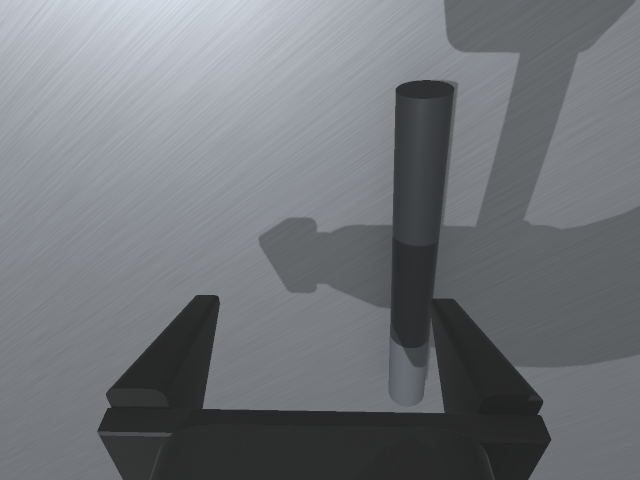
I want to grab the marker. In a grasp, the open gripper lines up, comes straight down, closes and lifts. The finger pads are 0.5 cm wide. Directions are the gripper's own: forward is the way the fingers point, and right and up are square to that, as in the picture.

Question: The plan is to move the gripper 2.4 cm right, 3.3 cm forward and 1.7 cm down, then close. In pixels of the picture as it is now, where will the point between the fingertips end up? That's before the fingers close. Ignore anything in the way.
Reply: (387, 272)

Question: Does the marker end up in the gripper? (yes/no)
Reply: yes

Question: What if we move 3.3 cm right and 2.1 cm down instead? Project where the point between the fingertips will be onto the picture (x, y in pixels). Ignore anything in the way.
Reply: (427, 351)
